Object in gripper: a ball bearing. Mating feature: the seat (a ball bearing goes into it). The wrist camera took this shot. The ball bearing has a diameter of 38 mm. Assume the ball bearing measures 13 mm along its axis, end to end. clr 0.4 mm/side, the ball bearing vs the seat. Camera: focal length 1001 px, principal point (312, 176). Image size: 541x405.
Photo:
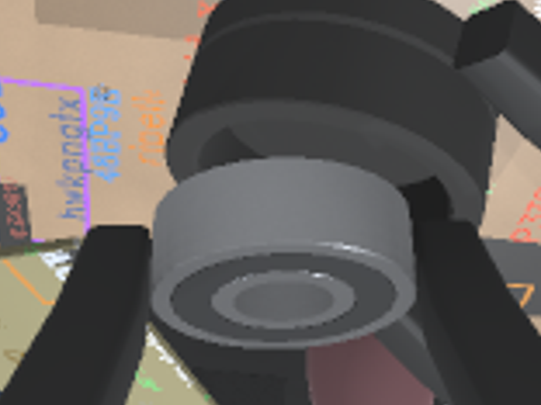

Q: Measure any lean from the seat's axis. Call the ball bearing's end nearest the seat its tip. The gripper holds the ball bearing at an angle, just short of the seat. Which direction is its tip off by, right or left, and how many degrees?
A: Left, 14 degrees
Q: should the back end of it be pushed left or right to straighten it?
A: left
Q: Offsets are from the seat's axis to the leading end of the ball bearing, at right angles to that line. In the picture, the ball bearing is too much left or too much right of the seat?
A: Too much left
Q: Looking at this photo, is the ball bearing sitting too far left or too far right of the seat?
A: It's sitting too far left.
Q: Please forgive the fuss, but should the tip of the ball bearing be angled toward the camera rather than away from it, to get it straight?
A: Yes
